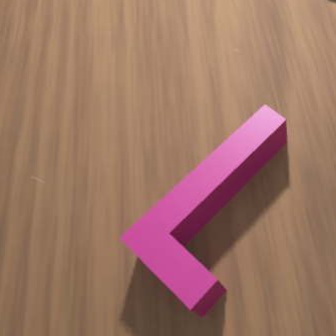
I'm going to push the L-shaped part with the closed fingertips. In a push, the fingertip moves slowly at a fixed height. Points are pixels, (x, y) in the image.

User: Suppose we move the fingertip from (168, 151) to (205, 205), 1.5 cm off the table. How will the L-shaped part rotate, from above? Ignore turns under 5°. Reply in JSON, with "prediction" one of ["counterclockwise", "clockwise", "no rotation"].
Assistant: {"prediction": "no rotation"}
